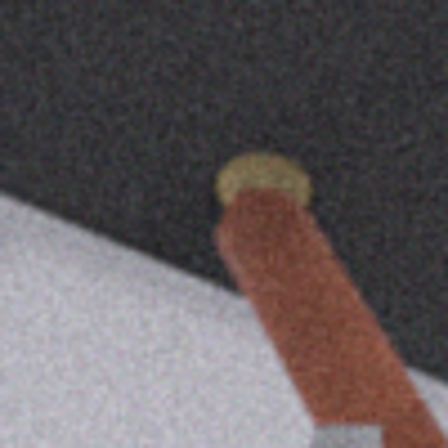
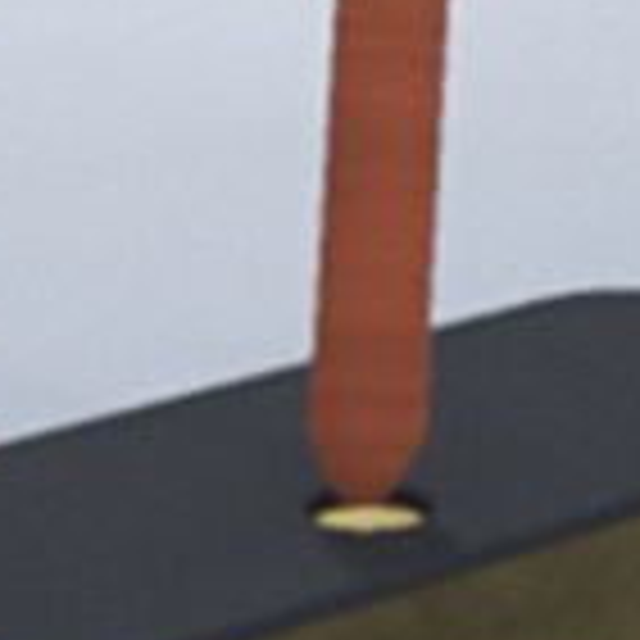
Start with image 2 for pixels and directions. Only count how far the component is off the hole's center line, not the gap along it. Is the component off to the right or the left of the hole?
It's off to the left.

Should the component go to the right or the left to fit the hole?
It should go to the right.

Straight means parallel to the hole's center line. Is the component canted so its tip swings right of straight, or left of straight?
Left

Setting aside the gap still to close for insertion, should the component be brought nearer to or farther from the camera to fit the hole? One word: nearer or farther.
farther

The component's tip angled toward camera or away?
toward
